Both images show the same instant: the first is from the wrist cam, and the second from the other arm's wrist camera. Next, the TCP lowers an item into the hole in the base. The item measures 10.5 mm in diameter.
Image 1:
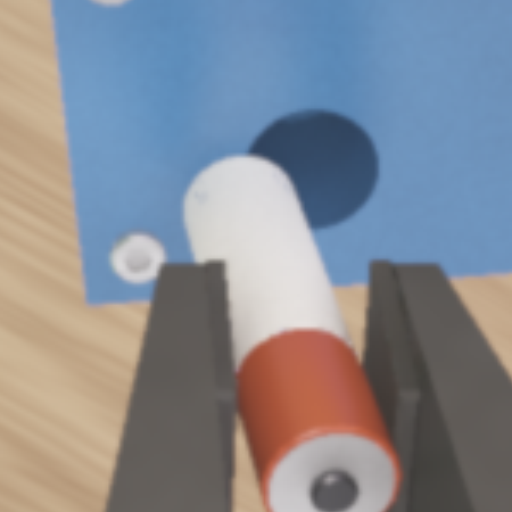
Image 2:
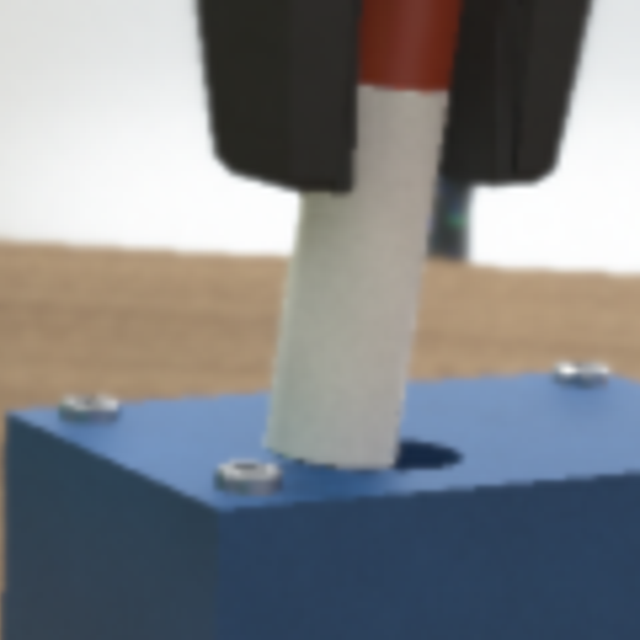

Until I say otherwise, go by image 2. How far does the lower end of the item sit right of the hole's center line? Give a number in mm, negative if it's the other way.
-4.5

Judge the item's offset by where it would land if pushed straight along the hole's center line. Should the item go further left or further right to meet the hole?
right
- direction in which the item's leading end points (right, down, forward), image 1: [-0.11, -0.53, 0.84]

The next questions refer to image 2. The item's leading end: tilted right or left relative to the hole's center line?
left

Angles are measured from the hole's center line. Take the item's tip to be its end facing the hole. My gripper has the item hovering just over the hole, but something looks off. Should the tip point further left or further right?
Further right.

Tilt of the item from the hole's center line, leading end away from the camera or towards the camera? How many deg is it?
towards, 3 degrees
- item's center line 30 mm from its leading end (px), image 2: [381, 85]
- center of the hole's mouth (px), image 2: [385, 453]
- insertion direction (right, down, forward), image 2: [-0.01, 0.98, 0.18]
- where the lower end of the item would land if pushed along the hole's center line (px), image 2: [328, 466]
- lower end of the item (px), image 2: [328, 458]
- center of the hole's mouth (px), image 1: [311, 171]
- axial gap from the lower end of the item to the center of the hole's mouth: 0.7 mm
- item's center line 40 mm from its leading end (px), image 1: [321, 455]
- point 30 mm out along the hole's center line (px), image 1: [342, 344]
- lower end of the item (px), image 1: [238, 205]
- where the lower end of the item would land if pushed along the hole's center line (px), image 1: [238, 201]

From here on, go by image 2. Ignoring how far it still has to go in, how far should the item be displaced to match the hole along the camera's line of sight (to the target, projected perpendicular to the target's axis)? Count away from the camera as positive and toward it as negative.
+5.9 mm

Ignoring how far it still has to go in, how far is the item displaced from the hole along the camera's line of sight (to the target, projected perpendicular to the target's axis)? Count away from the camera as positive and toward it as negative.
-5.9 mm
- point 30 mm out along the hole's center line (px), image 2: [401, 87]

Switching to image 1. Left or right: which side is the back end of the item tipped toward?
Right

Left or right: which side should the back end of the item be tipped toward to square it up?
Left
